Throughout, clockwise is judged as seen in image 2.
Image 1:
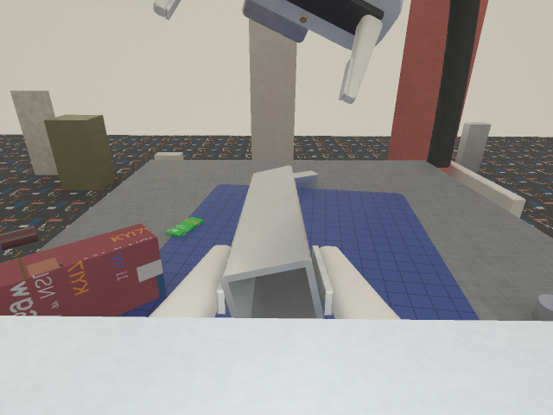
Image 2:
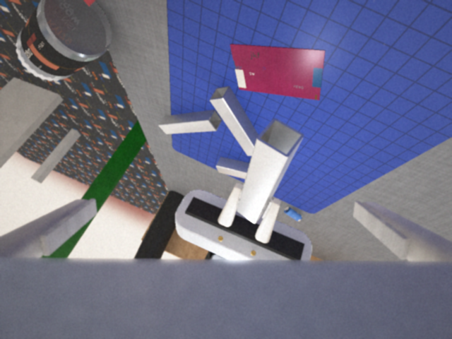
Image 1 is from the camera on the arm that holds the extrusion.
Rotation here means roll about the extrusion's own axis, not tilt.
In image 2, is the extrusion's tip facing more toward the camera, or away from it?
toward

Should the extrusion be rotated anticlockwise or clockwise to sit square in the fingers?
anticlockwise
